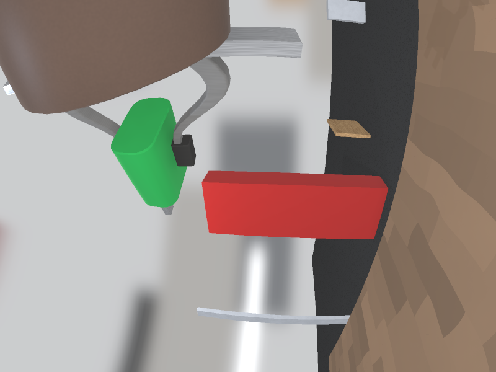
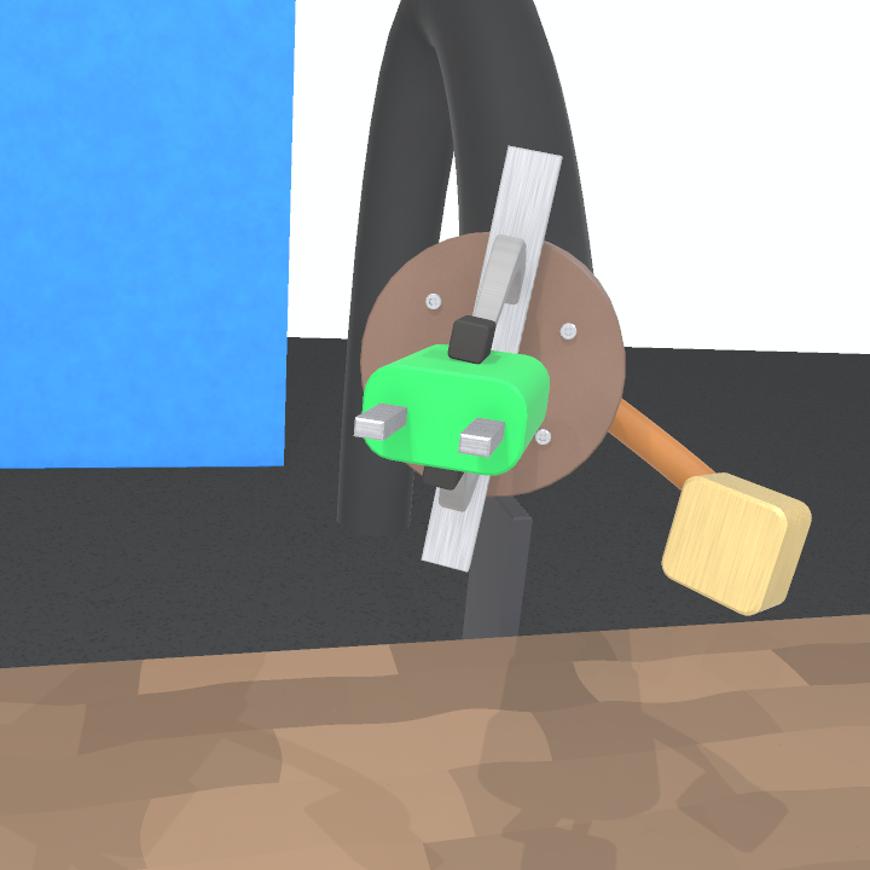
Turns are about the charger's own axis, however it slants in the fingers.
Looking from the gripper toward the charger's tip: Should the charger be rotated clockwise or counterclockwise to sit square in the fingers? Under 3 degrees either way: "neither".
counterclockwise
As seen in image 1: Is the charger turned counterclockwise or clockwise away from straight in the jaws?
clockwise
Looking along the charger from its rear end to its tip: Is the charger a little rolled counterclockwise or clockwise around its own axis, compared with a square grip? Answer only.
clockwise
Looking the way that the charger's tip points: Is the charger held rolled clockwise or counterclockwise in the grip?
clockwise
